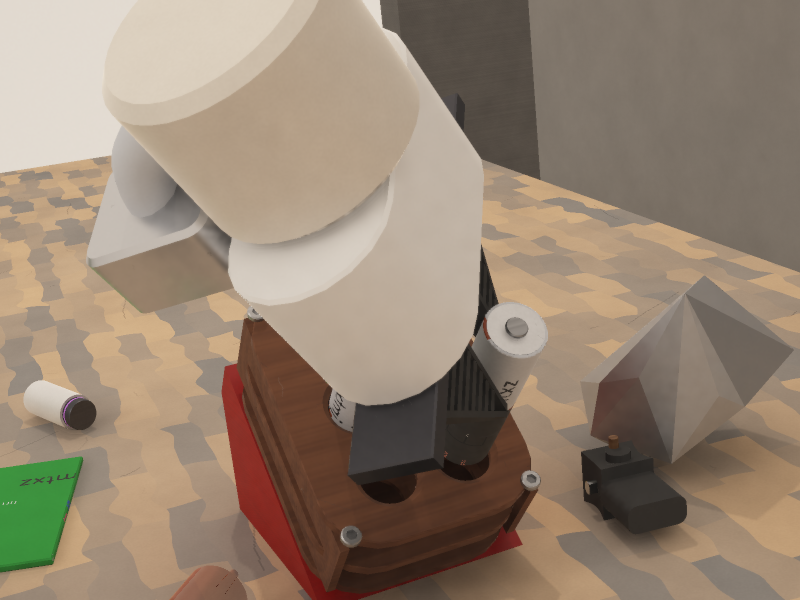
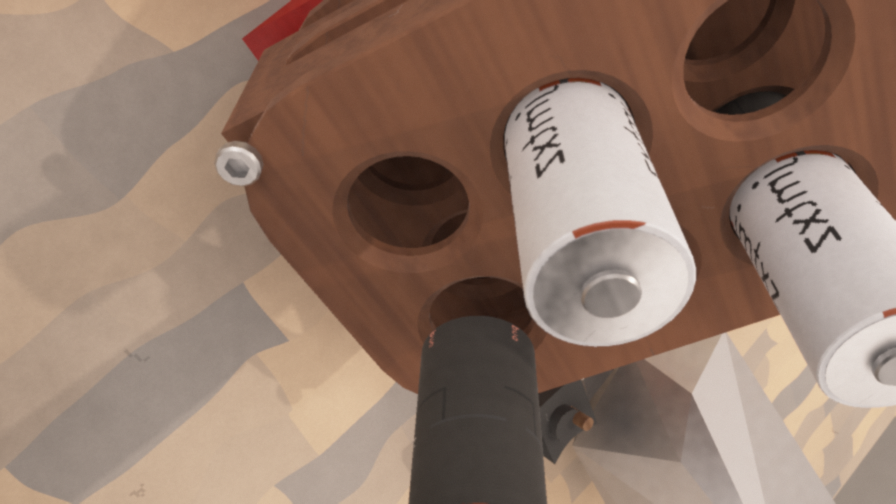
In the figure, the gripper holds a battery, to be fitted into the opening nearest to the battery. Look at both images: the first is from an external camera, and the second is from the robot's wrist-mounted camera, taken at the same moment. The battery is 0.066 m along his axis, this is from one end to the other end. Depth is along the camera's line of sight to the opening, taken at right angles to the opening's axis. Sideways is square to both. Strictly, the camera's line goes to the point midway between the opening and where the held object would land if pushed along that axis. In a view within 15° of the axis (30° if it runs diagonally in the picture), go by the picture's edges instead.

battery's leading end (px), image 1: (462, 439)
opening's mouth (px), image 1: (463, 451)
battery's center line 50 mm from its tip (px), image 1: (502, 357)
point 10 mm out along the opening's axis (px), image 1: (470, 436)
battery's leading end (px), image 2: (477, 354)
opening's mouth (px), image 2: (483, 325)
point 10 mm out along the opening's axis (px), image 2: (485, 368)
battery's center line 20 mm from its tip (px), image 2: (477, 461)
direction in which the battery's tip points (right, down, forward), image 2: [0.04, -0.63, 0.78]
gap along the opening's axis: 9.1 mm
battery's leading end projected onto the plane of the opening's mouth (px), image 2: (476, 314)
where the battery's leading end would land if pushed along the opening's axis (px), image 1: (455, 453)
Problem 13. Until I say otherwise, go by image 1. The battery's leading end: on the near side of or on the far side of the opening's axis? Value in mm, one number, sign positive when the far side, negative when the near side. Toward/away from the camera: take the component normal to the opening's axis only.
-2.0
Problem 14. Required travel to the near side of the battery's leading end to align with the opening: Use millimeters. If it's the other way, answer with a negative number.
-2.0
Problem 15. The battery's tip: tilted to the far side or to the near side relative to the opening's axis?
far side
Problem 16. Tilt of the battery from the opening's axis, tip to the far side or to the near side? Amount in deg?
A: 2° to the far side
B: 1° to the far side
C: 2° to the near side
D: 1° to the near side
A
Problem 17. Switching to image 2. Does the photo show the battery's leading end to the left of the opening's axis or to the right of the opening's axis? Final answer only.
left
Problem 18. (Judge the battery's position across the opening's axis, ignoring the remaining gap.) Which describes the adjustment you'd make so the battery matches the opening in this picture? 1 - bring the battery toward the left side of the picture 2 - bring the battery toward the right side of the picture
2
